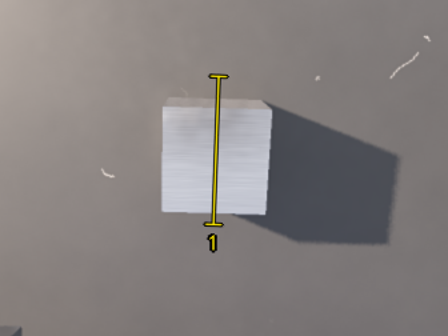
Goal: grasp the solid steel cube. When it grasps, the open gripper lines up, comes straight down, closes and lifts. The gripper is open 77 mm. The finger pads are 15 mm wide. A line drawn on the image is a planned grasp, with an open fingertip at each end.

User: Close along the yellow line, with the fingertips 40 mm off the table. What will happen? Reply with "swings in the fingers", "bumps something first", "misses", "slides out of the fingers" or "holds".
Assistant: holds
